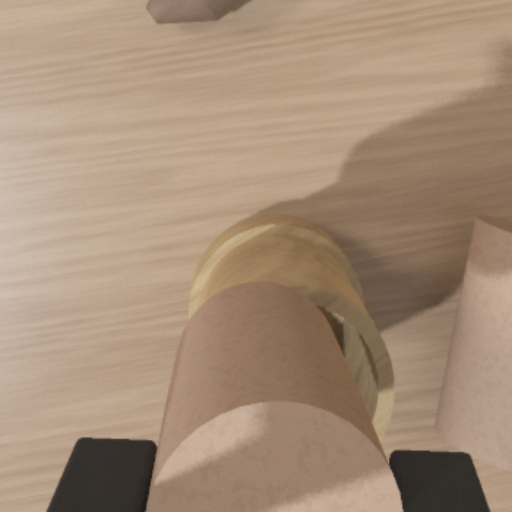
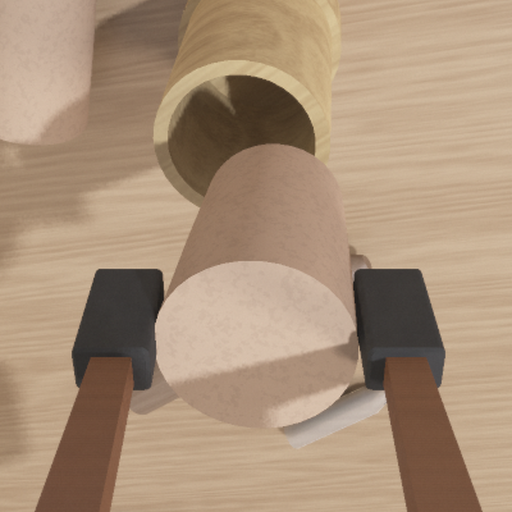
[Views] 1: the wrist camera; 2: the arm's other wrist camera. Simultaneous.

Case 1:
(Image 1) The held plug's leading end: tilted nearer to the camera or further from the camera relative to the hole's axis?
Nearer

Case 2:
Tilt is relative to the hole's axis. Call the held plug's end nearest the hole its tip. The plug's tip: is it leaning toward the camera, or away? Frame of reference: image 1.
toward

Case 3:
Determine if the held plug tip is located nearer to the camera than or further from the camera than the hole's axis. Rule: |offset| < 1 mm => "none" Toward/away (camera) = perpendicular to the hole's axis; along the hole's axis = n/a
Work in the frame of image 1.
Nearer

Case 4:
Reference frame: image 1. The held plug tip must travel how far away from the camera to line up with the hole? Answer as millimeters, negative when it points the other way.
+9

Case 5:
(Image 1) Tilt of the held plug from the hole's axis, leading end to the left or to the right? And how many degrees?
Right, 1 degree
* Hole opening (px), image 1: [294, 389]
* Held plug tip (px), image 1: [257, 362]
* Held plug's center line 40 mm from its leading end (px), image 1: [271, 502]
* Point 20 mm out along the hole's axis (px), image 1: [305, 435]
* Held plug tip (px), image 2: [274, 208]
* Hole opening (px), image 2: [241, 144]
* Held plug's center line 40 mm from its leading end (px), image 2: [258, 327]
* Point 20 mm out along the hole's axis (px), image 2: [231, 200]
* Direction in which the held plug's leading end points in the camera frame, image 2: [0.08, -0.55, 0.83]
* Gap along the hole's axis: 10 mm
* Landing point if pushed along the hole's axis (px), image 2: [277, 180]
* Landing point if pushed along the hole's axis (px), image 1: [254, 342]

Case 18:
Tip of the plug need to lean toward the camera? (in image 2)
Yes

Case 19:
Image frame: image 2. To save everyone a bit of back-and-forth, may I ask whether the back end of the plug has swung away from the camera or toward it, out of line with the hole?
Toward

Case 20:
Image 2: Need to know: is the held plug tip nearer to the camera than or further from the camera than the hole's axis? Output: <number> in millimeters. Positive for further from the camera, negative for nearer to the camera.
+7

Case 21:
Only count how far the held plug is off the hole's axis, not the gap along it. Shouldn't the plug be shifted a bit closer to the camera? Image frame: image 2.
Yes

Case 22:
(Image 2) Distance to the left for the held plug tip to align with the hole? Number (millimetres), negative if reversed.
+8

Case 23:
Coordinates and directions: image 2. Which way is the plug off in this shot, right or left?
It's off to the right.
